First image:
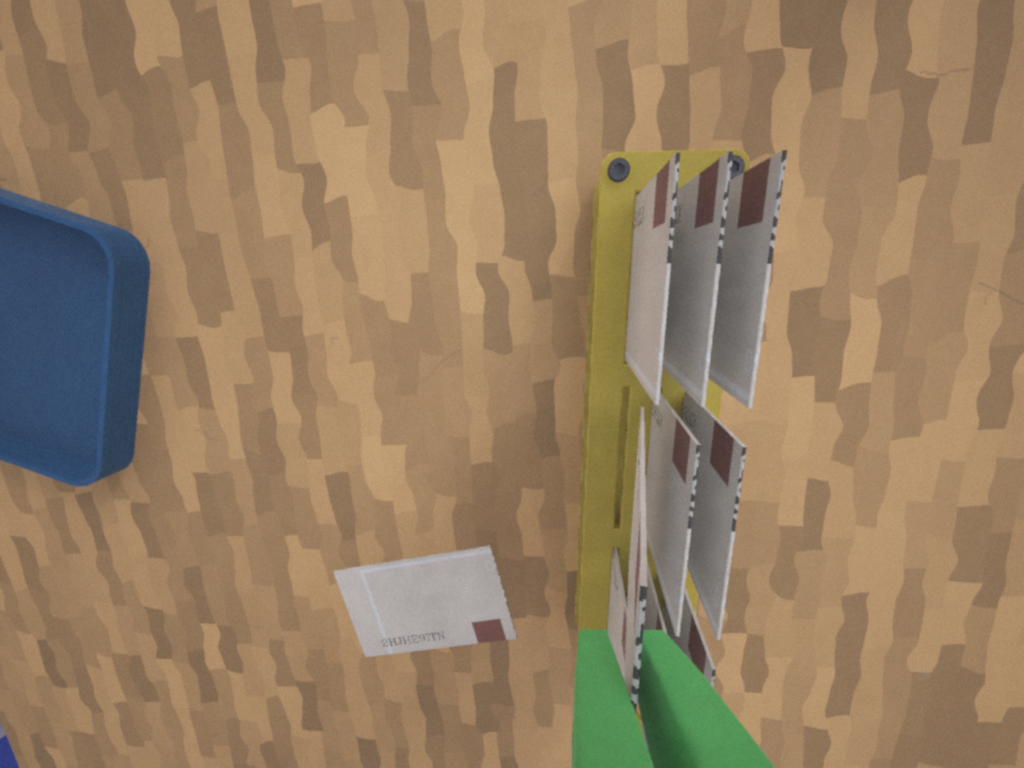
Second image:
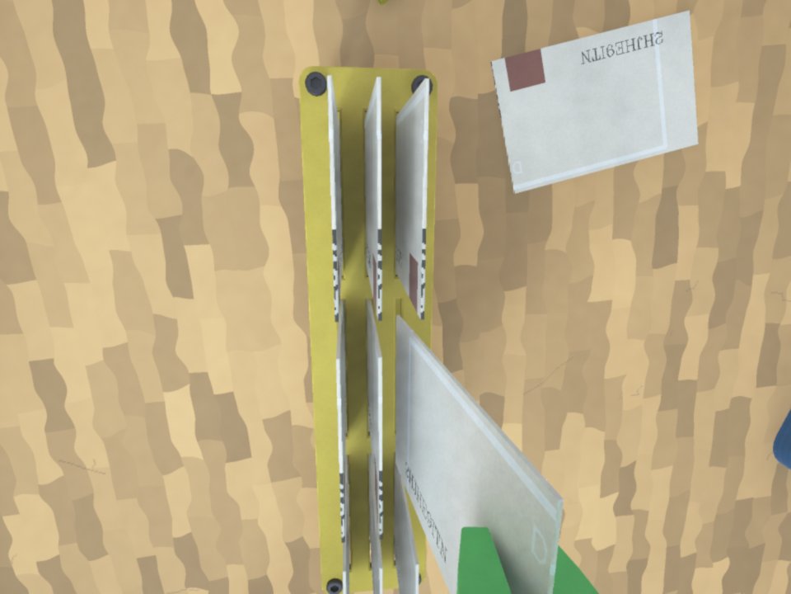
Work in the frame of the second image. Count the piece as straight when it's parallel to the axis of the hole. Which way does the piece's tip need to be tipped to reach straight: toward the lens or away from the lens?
Away from the lens, by 2°.
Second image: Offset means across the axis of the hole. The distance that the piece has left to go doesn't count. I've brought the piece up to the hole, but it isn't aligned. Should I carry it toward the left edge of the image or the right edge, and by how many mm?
The right edge, 2.3 mm
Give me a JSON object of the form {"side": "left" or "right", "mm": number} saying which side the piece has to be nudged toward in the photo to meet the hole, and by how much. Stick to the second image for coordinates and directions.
{"side": "right", "mm": 2.3}
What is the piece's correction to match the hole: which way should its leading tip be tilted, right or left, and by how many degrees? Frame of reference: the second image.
Right, 8 degrees
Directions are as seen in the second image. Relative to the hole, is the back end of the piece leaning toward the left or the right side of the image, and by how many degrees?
Toward the right side, 8 degrees
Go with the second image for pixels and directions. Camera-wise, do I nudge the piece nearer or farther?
farther
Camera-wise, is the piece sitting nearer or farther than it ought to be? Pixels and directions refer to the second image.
nearer
